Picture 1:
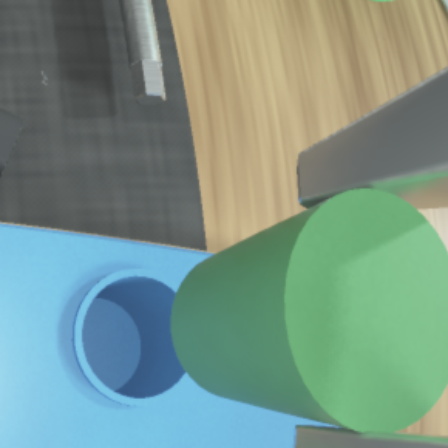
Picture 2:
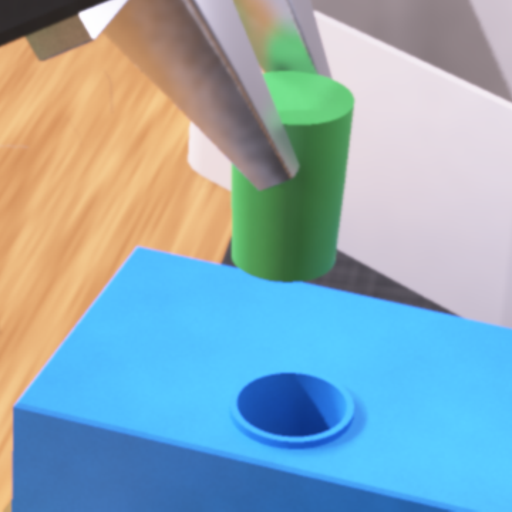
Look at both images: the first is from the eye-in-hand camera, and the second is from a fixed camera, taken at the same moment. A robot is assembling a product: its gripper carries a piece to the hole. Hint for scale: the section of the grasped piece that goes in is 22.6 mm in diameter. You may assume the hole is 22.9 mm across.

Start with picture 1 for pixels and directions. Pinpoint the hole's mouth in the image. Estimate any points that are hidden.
[139, 336]
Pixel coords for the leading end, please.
[235, 325]
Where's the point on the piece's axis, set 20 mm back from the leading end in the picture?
[305, 318]
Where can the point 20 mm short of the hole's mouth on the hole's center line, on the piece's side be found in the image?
[175, 329]
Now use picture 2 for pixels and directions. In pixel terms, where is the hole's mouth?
[292, 404]
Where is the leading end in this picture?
[283, 256]
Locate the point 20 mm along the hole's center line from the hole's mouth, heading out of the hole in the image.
[298, 323]
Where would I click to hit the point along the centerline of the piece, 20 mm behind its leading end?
[289, 168]
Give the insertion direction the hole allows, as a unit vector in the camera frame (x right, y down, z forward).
[-0.10, 0.90, 0.42]
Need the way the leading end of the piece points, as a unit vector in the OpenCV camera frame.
[-0.09, 0.92, 0.39]
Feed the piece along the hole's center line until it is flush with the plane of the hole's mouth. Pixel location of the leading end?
[273, 399]
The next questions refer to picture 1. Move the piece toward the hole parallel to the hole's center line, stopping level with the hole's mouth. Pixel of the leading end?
[159, 339]
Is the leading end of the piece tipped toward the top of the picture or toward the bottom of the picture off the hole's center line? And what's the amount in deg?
2 degrees up
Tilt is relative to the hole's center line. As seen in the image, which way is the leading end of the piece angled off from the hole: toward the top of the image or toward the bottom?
top
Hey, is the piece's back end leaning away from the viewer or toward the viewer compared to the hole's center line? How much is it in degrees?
0 degrees
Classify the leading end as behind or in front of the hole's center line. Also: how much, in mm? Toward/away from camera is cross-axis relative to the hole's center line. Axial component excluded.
3.9 mm behind
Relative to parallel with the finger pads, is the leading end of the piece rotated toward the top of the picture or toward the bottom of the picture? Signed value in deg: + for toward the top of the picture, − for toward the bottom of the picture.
2
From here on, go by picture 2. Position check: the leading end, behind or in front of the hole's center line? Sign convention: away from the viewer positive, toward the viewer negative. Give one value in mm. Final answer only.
1.2
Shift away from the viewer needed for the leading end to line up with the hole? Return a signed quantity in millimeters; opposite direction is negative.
-1.2
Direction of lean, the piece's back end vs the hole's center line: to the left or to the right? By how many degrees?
0 degrees
